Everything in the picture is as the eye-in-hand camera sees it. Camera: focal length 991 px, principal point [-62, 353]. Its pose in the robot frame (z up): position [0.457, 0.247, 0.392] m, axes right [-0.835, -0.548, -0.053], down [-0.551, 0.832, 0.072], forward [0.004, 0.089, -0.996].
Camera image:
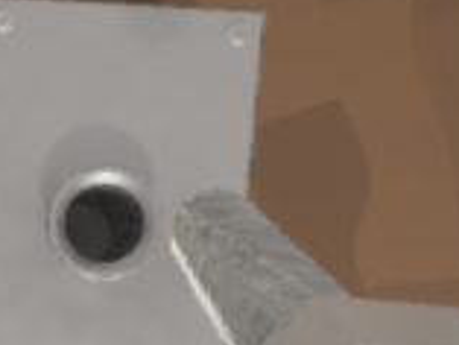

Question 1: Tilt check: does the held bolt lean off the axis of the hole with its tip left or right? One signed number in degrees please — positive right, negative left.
2
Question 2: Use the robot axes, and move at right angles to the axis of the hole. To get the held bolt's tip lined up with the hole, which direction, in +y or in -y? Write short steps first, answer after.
Move right ≈ -16.6 mm, along [-0.84, -0.55, 0.00]
Move down in the image ≈ -3.2 mm, along [-0.55, 0.84, 0.00]
y: -16.6 × -0.55 + -3.2 × 0.84 = 6.4 mm
Answer: +y
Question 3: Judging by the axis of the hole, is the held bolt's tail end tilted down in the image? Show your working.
Tip at [215, 232]
50 mm back along its center line: [279, 315]
If it were straight, that would be at [303, 212]
The difference has a component of 102.8 px down in the image
At about 7.79 px/mm, that's 102.8 / 7.79 = 13.2 mm
Its tail end leans asin(13.2 / 50) = 15° that way, so its tip points up in the image
Answer: yes
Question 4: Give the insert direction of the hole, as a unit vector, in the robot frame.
[0.00, 0.00, -1.00]
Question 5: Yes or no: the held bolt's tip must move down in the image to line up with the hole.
no
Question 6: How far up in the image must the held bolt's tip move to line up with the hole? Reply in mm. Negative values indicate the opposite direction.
3.2
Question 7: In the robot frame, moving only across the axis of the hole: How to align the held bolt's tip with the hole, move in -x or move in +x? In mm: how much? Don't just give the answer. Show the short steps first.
Move right ≈ -16.6 mm, along [-0.84, -0.55, 0.00]
Move down in the image ≈ -3.2 mm, along [-0.55, 0.84, 0.00]
x: -16.6 × -0.84 + -3.2 × -0.55 = 15.7 mm
Answer: 15.7 mm +x
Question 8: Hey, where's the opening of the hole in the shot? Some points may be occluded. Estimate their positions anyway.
[105, 222]
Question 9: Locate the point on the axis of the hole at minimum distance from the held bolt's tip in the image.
[121, 214]
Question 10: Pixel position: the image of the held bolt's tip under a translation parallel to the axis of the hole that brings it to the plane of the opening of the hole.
[187, 238]
